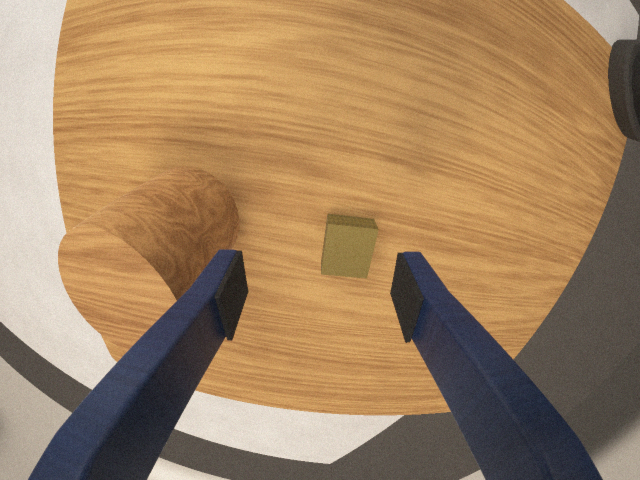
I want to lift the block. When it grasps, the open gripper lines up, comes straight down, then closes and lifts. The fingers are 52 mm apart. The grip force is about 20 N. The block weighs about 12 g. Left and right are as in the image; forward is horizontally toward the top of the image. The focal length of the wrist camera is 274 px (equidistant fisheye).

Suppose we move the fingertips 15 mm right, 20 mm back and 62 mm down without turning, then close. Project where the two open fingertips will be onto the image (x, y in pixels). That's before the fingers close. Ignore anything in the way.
(300, 239) and (389, 240)

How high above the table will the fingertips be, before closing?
7 mm

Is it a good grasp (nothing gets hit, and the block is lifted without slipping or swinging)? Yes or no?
Yes

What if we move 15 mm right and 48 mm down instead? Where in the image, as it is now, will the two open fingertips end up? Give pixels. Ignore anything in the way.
(297, 217) and (399, 219)

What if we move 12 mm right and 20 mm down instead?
(285, 244) and (410, 246)
